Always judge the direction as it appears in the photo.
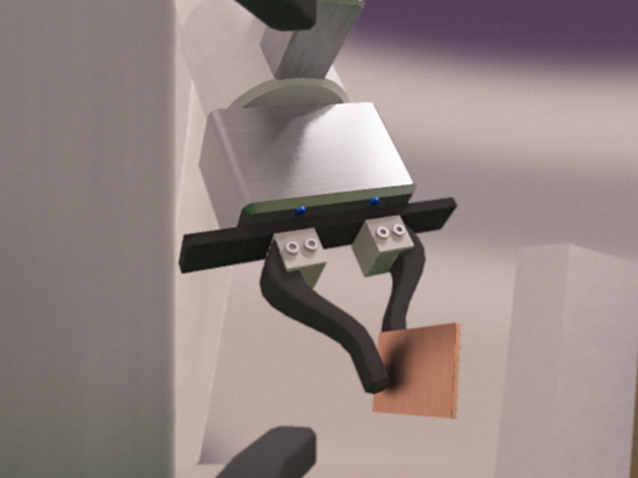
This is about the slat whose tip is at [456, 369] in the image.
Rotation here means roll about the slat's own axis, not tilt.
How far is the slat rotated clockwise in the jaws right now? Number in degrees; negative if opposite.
20
